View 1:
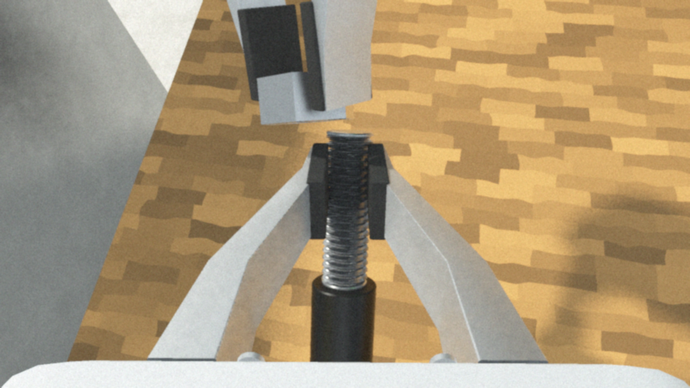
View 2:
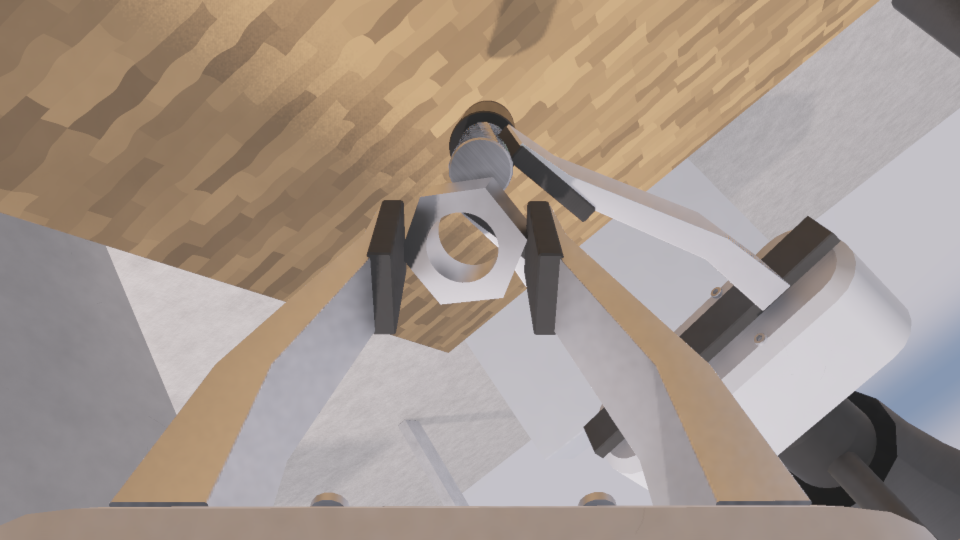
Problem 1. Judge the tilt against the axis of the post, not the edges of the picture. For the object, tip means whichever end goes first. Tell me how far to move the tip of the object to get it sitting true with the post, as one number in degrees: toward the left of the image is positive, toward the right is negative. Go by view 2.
7°
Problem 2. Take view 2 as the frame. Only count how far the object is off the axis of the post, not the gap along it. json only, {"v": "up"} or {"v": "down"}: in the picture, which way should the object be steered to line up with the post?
{"v": "up"}
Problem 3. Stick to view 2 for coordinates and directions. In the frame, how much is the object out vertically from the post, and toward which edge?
19 mm, toward the bottom edge
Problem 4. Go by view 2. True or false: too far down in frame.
True
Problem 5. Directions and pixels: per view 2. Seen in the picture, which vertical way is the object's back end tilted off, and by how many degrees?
Down, 2°
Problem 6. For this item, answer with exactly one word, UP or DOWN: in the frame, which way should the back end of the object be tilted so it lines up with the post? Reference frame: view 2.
UP
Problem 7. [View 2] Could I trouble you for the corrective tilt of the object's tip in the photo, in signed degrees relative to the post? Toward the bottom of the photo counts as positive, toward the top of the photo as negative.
+2°
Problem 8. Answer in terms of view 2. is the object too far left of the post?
yes
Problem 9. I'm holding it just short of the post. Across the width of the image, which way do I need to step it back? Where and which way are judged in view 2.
To the right.
